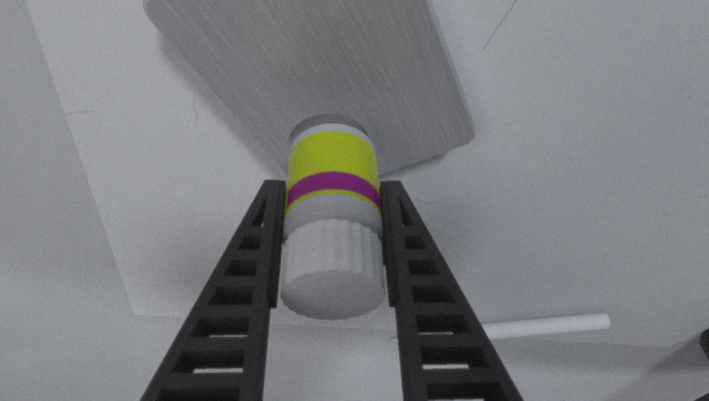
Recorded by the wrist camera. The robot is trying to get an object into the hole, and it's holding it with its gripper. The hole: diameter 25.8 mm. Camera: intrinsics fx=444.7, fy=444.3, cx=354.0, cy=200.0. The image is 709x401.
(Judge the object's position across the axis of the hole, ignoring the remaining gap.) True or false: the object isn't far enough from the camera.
True

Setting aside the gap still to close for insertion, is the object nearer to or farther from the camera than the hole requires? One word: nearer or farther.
nearer

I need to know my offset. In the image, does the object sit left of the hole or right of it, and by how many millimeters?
Right of it, 1.0 mm

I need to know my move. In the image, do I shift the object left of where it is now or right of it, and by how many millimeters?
Left of it, 1.0 mm
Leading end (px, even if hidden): x=332, y=151
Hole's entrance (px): x=329, y=145
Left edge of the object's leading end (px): x=298, y=151
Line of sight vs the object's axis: 43 deg
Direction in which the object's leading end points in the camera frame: [-0.03, -0.76, 0.65]

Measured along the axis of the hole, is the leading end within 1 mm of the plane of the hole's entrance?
No
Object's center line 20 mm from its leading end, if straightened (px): x=333, y=208
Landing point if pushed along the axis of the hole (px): x=332, y=112
